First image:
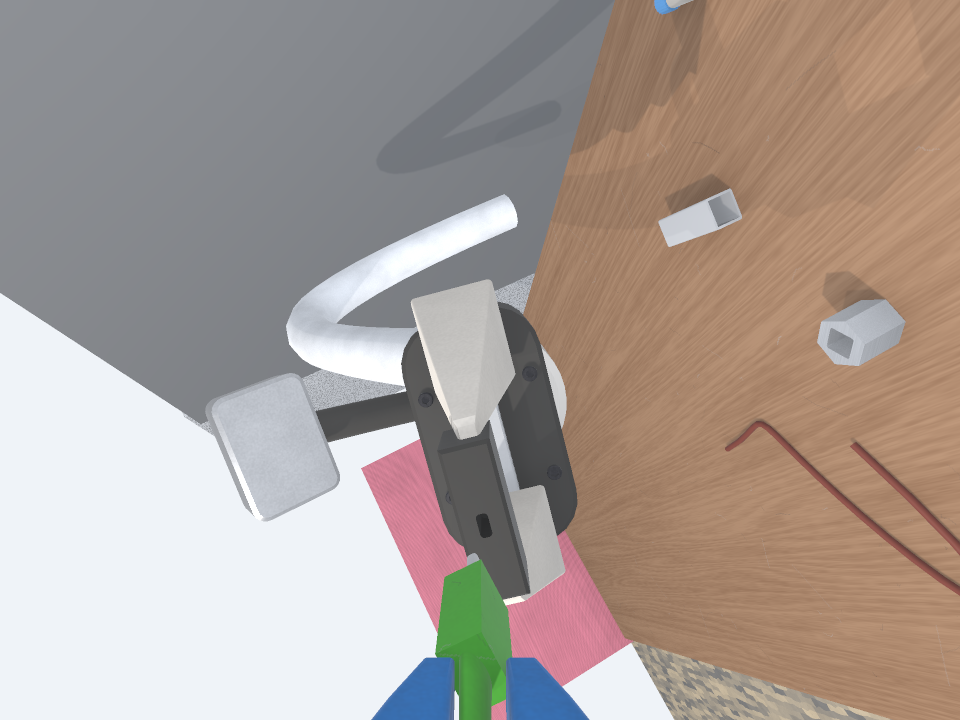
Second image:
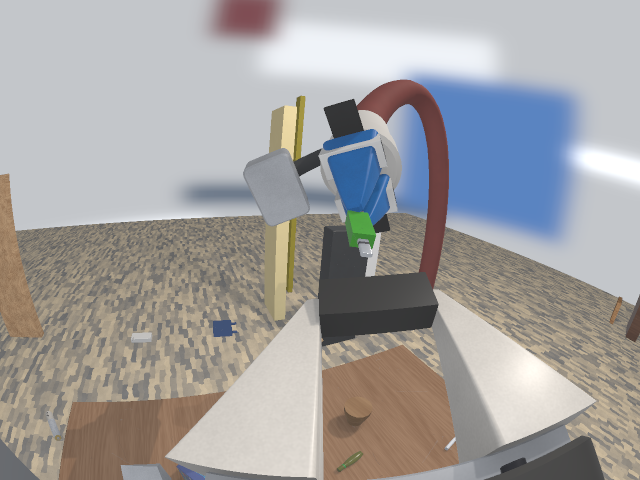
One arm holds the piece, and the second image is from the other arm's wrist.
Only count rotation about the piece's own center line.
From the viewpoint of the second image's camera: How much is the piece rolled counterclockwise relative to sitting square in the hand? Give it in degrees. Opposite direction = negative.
-27
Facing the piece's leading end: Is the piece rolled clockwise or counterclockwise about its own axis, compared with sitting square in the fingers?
clockwise
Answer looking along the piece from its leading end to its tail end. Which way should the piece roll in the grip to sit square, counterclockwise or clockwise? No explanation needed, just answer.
counterclockwise
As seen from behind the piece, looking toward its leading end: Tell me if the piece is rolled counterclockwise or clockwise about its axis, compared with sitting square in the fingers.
counterclockwise
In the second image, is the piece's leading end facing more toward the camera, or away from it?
toward
